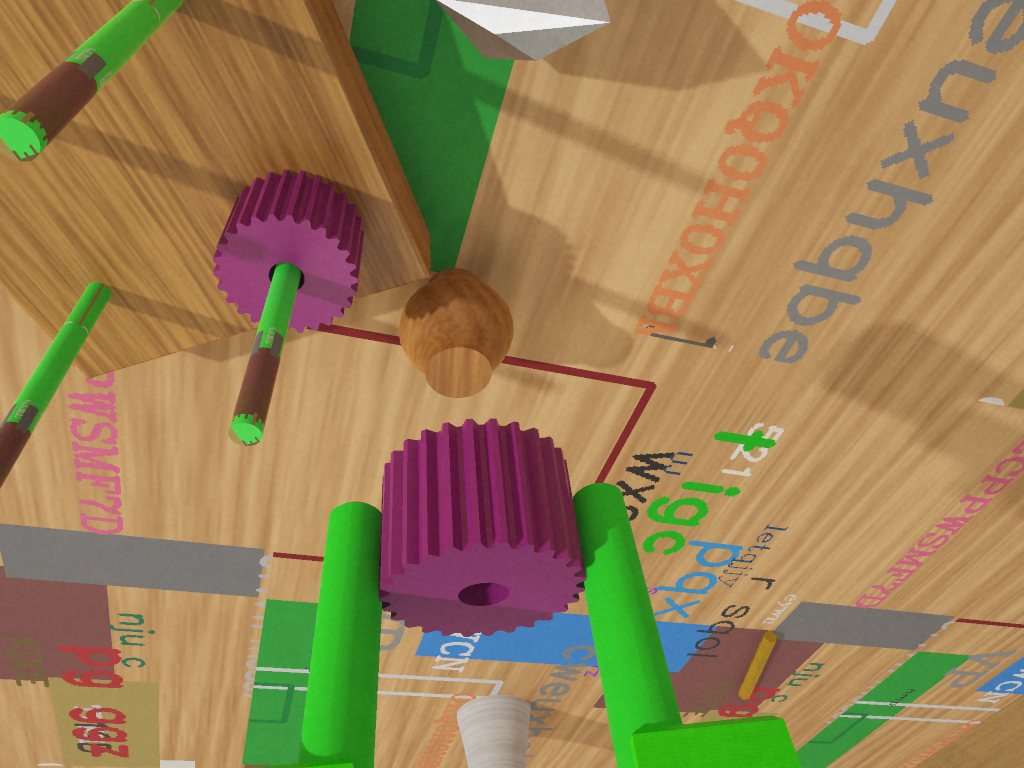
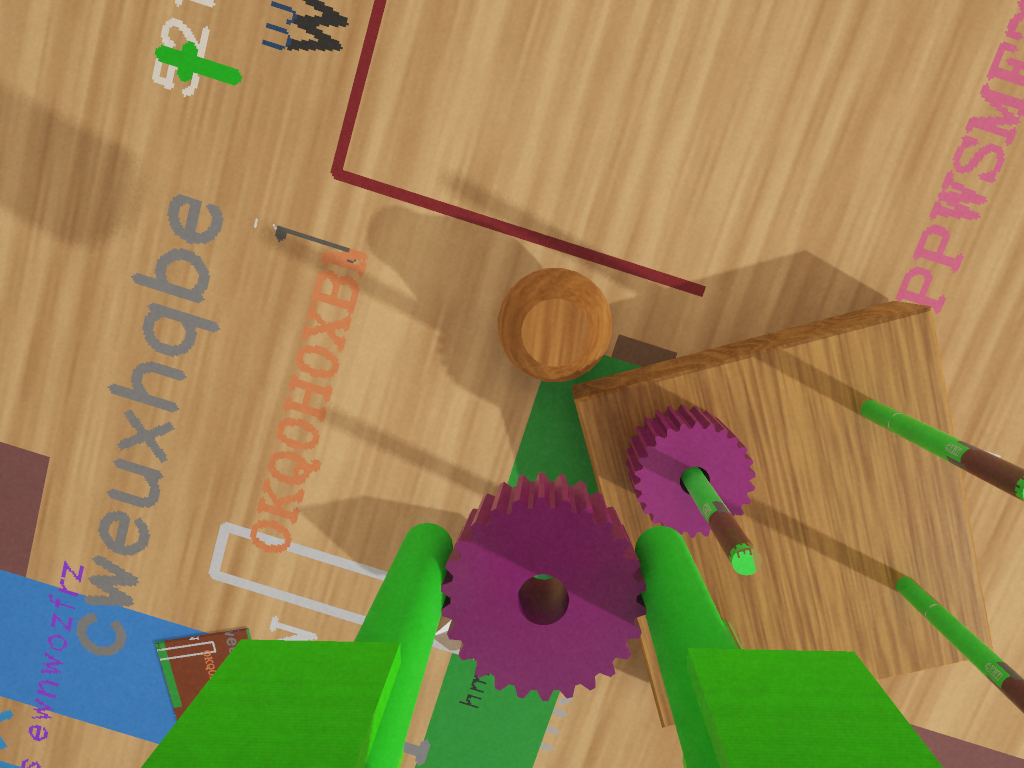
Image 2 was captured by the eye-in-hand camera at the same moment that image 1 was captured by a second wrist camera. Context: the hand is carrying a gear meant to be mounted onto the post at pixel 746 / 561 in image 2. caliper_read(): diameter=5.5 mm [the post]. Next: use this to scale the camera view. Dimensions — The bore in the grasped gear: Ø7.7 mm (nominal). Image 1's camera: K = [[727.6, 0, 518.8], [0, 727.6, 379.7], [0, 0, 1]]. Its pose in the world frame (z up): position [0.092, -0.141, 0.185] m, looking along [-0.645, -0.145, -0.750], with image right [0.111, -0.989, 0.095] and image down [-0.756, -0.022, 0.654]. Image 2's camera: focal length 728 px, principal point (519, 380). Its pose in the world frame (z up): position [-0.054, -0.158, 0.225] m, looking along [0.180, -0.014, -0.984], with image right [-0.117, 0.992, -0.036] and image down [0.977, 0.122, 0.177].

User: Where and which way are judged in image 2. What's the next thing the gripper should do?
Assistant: Swing the gear's rear end 2 deg left and 7 deg away from the camera, pivoting on its leading end. Shift the gear 35 mm right and 17 mm away from the camera. Then slide it straight on.
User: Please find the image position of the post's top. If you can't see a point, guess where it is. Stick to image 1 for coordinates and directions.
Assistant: (245, 434)
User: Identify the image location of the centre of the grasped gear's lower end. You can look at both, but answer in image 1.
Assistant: (475, 475)
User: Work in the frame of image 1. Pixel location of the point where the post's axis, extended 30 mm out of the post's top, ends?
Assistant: (204, 587)
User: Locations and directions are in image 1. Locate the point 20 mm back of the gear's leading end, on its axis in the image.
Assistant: (483, 586)
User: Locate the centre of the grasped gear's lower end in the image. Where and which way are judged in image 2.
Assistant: (543, 558)
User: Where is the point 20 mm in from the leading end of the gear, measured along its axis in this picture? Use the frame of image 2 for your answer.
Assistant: (543, 597)
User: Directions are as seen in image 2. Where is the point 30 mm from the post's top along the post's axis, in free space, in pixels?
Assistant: (801, 646)
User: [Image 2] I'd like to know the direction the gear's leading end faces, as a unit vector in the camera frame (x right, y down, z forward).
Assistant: [0.04, -0.05, 1.00]
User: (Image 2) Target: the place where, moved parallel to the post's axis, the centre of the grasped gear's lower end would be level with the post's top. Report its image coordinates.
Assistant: (543, 537)
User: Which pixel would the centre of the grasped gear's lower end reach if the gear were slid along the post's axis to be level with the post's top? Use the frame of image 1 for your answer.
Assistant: (473, 435)
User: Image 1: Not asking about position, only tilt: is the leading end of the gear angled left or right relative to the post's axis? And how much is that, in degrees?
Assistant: Left, 2 deg
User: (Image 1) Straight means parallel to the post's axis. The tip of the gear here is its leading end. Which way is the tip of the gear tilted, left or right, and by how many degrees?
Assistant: Left, 2 degrees
